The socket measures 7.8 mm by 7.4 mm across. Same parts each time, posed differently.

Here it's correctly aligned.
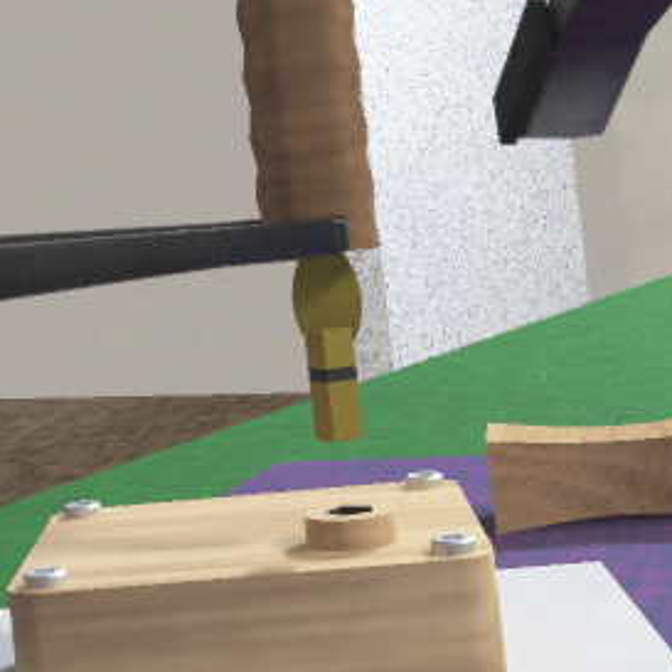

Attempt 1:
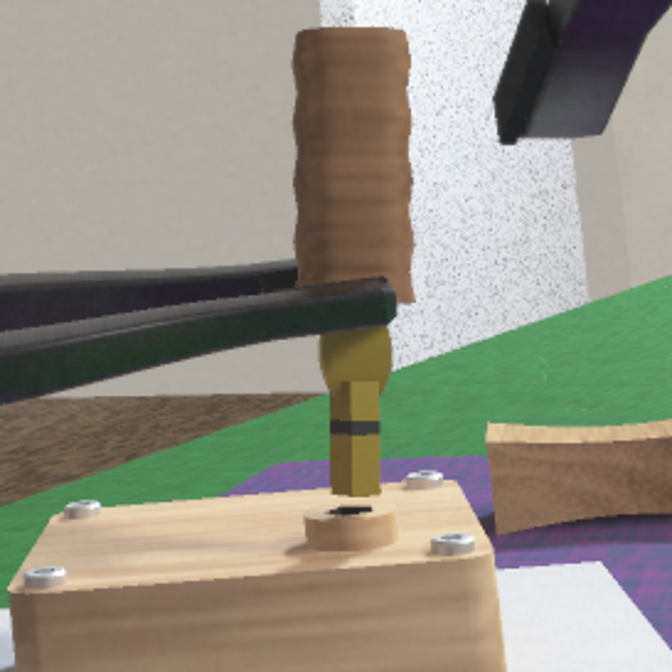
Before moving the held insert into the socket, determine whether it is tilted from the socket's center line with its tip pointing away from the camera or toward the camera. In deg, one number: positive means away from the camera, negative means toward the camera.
-5
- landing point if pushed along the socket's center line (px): (359, 515)

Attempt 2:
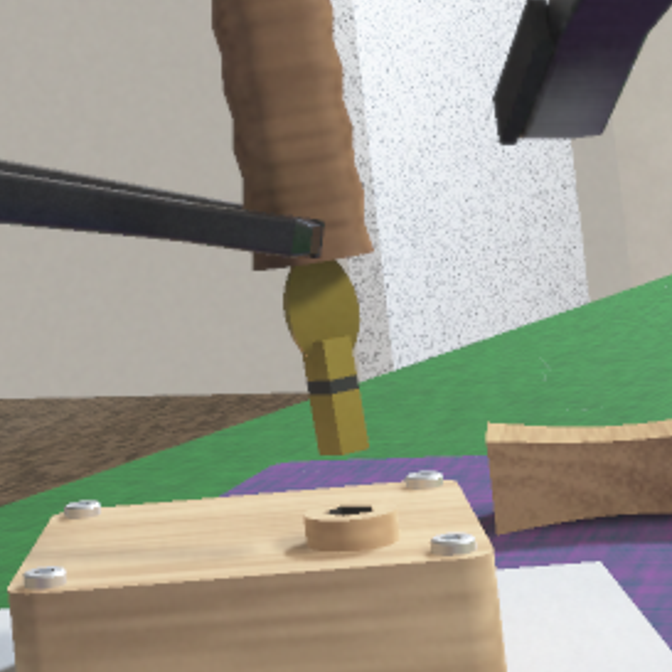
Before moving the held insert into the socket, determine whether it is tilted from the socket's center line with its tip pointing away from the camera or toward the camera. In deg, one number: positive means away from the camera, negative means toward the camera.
0
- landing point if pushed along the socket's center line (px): (352, 519)

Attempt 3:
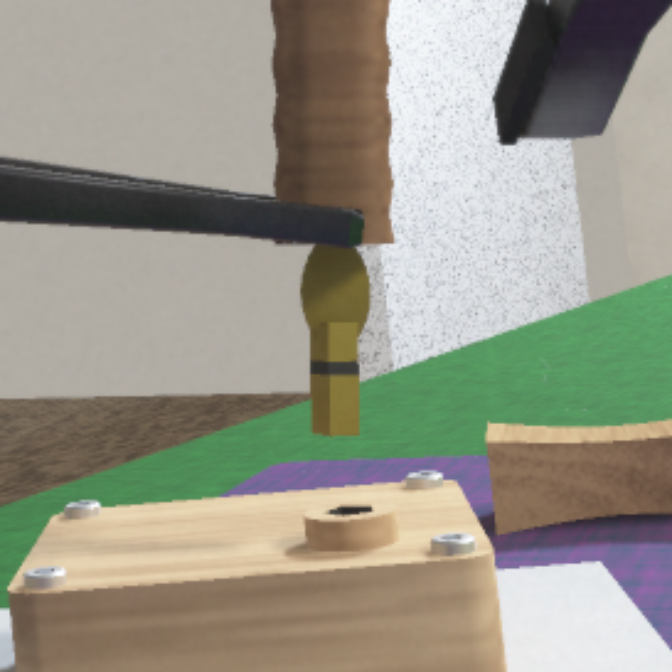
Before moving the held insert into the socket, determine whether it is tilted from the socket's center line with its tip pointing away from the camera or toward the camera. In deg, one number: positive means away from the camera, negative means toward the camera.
-2
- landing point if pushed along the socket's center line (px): (346, 513)

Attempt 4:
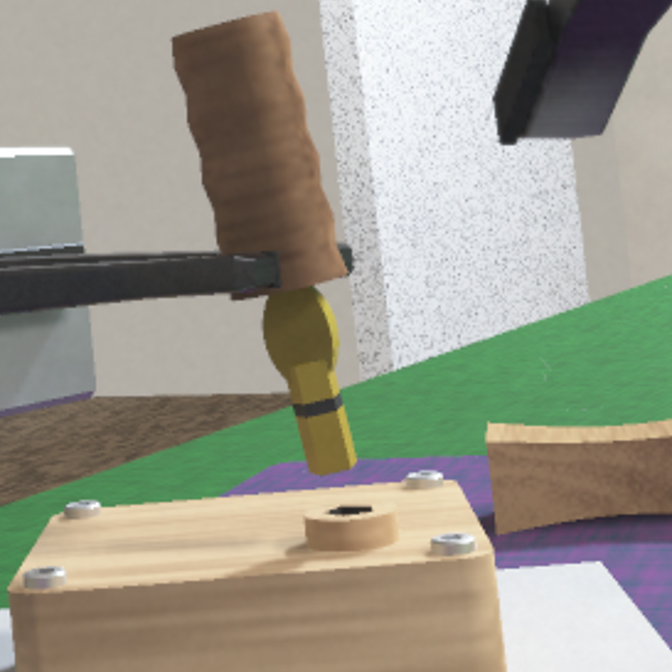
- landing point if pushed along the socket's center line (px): (338, 511)

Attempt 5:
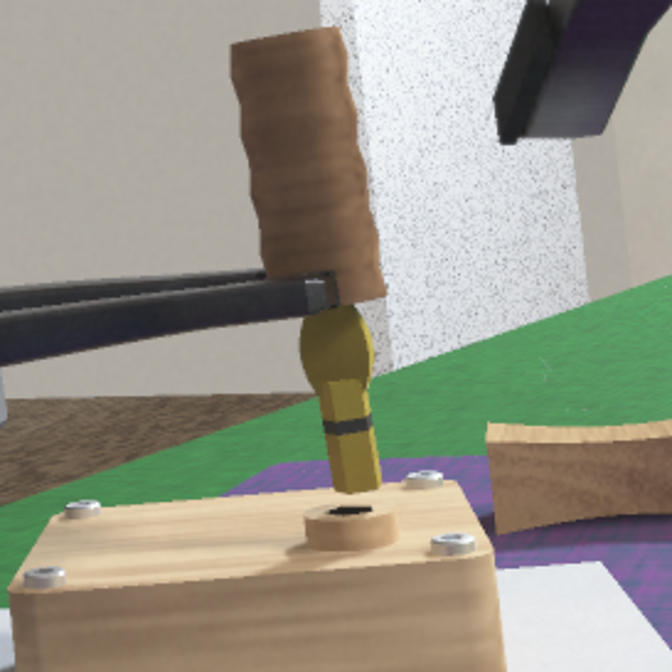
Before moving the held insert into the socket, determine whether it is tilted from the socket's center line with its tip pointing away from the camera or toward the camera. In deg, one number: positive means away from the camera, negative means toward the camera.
1
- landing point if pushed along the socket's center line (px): (362, 509)

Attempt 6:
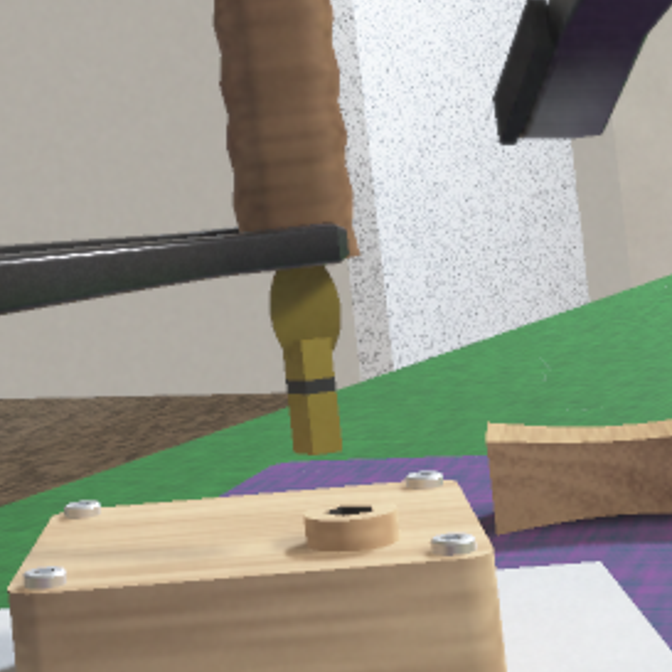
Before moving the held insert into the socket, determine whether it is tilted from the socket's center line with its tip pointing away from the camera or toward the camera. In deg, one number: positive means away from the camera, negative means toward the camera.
0
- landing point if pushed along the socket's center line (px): (327, 519)

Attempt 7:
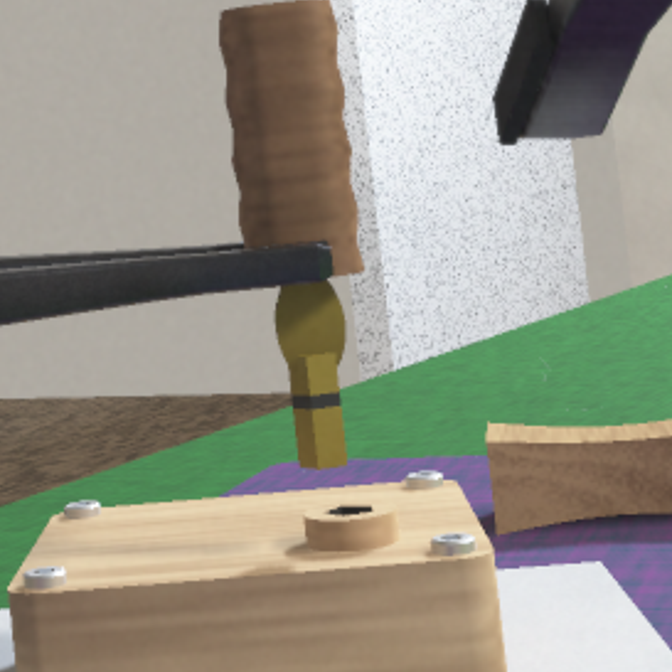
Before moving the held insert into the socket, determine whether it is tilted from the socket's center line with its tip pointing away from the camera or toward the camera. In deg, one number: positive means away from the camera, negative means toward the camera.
0
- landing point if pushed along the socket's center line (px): (331, 515)
